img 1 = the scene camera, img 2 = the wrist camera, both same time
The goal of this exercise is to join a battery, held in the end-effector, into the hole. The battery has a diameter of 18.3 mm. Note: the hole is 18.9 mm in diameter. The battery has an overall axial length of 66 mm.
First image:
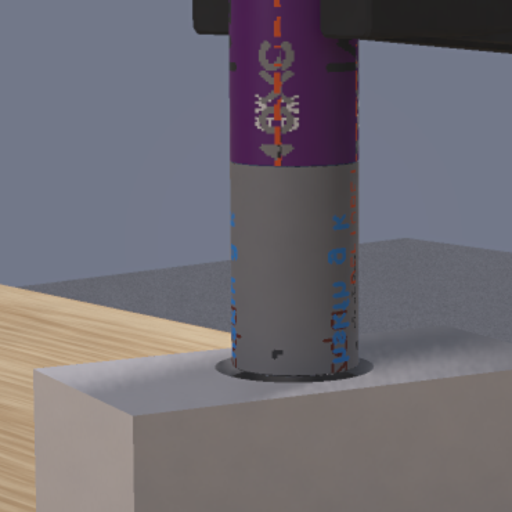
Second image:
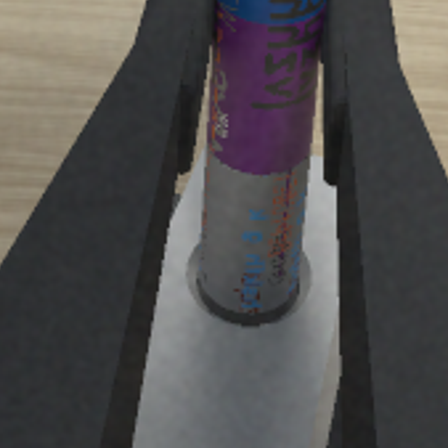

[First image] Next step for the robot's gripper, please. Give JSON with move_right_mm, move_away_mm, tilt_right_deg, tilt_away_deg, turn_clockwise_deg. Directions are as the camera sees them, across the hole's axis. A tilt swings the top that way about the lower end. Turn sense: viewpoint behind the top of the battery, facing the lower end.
{"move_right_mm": -0.1, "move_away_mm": 0.0, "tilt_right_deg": 0, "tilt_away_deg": 0, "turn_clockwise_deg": 0}
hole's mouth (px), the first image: (294, 366)
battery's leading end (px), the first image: (295, 365)
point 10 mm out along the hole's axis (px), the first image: (294, 297)
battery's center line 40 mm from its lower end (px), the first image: (294, 86)
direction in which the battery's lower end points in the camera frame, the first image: [0.00, 0.99, 0.13]
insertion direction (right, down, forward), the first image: [0.00, 0.99, 0.13]
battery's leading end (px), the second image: (248, 272)
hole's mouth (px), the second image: (249, 272)
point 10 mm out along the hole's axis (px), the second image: (252, 228)
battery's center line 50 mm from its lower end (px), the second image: (267, 34)
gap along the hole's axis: 0.2 mm
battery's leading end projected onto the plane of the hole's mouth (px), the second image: (248, 272)
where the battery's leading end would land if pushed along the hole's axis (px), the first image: (295, 366)
